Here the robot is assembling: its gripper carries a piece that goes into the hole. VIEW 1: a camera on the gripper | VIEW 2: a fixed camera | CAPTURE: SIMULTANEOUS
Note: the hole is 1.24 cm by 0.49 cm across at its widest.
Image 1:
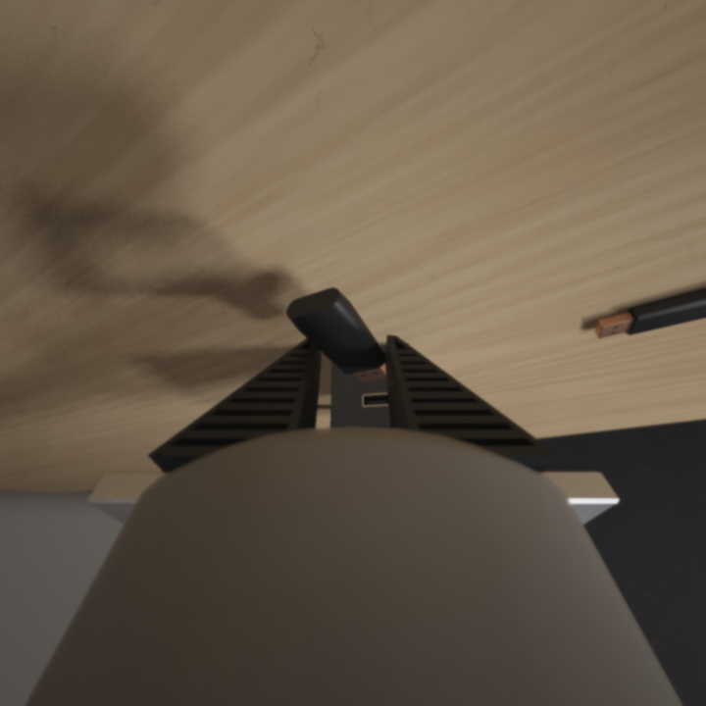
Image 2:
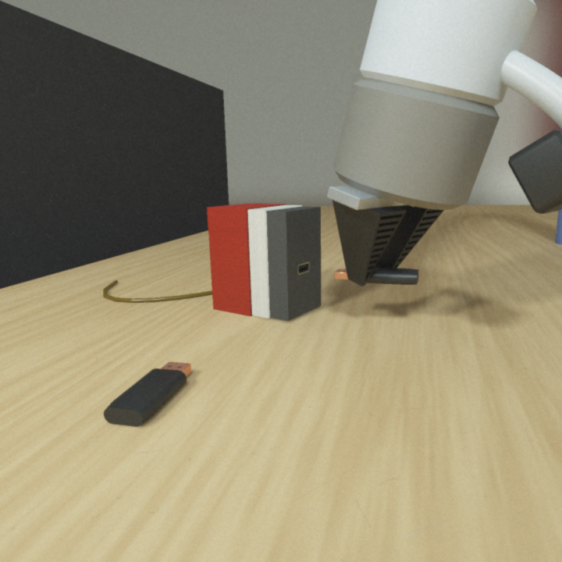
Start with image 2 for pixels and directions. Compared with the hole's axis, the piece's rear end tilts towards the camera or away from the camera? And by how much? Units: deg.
15.2° away
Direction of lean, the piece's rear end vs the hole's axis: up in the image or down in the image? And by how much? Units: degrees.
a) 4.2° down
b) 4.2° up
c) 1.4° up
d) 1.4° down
b
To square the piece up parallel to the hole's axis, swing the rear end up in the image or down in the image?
down
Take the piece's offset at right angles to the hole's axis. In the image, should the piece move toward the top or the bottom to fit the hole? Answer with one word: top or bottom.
top
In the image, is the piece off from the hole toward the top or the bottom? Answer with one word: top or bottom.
bottom
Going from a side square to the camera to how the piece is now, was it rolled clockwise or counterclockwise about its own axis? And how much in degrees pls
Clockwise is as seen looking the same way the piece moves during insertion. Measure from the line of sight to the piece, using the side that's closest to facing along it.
11.4° counterclockwise
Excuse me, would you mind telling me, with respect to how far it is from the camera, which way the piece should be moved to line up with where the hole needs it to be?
Farther from the camera
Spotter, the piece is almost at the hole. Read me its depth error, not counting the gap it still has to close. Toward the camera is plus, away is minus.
+0.8 mm
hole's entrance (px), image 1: [376, 399]
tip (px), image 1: [374, 375]
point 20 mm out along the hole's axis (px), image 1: [373, 382]
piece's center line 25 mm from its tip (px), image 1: [349, 346]
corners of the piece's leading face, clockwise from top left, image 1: [361, 372], [387, 367], [388, 377], [361, 382]
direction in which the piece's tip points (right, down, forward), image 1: [0.41, 0.46, 0.79]
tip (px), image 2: [336, 273]
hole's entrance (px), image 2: [303, 268]
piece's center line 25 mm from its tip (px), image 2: [375, 275]
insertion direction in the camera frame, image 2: [-0.81, -0.11, 0.57]
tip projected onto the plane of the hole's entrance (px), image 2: [302, 269]
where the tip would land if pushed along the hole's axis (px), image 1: [378, 397]
